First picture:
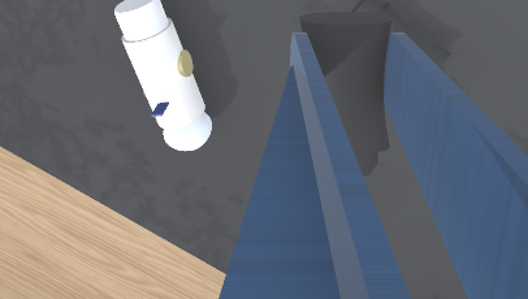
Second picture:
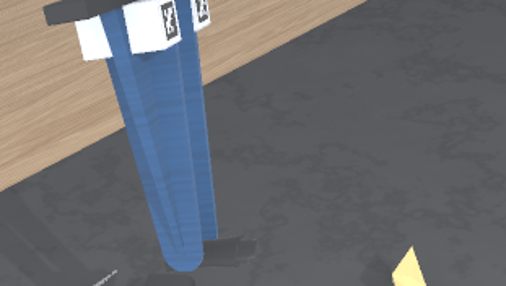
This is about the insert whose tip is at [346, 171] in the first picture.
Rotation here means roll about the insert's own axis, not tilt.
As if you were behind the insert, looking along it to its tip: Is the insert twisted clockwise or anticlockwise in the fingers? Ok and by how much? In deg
13° clockwise
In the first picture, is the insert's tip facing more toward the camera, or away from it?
away
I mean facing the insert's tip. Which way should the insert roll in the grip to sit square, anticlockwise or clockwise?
clockwise
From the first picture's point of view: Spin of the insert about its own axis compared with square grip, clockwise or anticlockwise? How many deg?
13° clockwise
